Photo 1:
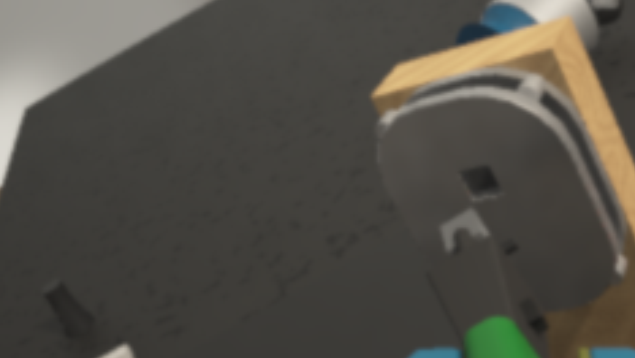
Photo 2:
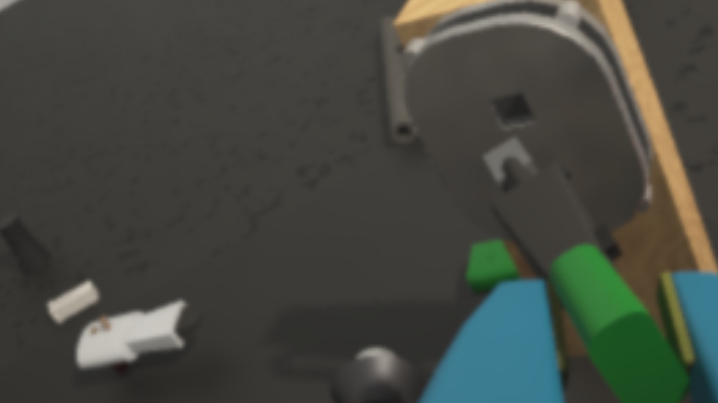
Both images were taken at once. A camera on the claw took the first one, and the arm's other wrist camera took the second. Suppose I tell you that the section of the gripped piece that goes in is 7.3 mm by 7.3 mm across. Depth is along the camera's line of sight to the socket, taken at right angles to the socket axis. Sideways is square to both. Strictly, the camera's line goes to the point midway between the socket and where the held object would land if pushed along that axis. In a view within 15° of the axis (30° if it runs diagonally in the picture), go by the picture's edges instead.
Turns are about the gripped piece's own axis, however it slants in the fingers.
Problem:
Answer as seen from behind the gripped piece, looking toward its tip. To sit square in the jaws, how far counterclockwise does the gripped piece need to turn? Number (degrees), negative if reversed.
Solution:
-30
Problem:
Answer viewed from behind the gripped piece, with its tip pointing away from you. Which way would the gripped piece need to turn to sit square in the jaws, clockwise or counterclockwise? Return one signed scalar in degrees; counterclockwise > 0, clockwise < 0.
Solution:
-30
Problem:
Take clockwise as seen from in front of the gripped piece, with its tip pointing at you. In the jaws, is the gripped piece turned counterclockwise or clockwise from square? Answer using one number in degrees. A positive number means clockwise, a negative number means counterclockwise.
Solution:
30
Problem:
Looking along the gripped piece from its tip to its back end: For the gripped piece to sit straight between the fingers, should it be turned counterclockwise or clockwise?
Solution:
counterclockwise
